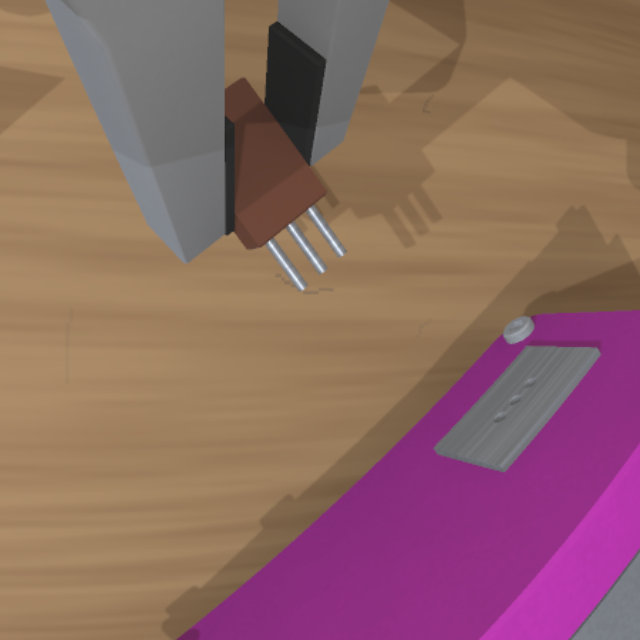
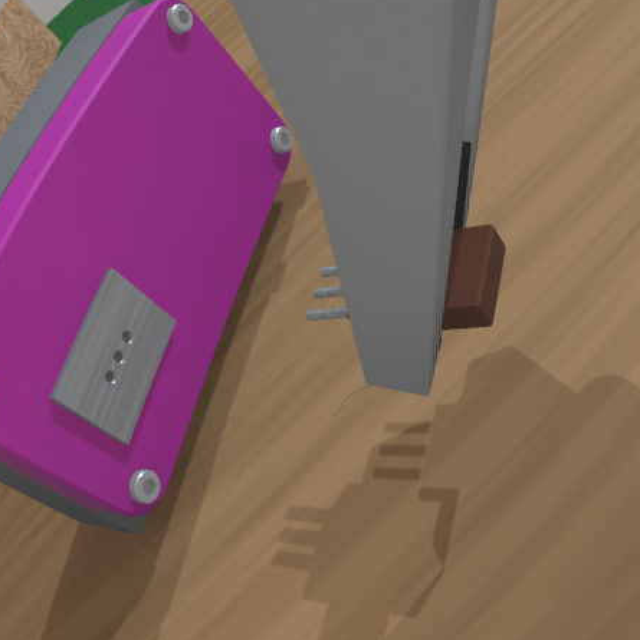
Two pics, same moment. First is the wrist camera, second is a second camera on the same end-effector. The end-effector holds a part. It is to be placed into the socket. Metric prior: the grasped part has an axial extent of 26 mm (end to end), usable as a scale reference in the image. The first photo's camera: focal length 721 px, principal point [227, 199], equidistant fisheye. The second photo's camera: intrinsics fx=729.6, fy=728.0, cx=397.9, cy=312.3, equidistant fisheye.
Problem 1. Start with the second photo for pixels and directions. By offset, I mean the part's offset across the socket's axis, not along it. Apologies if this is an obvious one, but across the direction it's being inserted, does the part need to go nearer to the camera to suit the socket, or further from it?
nearer
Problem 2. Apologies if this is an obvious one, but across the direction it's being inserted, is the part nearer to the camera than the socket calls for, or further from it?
further
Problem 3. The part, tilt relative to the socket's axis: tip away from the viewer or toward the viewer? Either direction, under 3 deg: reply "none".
none
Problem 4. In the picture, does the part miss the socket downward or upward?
It misses upward in the picture.
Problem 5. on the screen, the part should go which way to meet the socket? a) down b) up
a
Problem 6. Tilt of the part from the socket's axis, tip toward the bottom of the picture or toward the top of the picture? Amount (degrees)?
0.0 deg
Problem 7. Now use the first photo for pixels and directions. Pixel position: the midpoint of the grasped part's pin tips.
[323, 270]
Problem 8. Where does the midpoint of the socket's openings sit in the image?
[515, 399]
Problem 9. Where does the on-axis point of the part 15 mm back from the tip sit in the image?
[253, 174]
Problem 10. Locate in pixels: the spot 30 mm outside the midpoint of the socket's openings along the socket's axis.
[401, 226]
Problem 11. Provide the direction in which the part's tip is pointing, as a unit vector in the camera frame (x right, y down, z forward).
[0.59, 0.81, 0.06]
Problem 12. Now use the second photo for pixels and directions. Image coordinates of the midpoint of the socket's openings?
[119, 356]
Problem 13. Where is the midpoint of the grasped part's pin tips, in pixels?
[316, 293]
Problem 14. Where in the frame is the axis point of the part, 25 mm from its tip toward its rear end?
[489, 274]
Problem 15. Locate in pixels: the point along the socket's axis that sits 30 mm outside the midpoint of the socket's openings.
[266, 348]
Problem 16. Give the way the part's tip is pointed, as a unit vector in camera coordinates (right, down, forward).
[-0.86, 0.08, 0.50]
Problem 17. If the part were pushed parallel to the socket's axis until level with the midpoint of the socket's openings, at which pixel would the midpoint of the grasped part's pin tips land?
[160, 311]
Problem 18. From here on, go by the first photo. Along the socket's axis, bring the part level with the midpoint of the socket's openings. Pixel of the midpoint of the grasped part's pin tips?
[449, 449]
